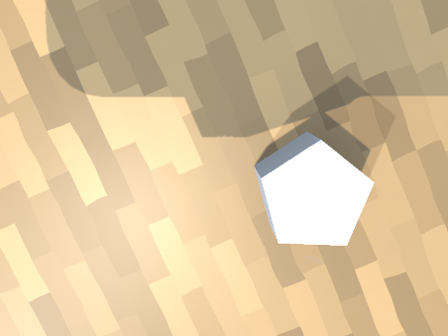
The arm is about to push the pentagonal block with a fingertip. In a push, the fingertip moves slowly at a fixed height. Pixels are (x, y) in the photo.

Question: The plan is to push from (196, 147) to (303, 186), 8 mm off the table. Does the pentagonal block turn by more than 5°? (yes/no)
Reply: no
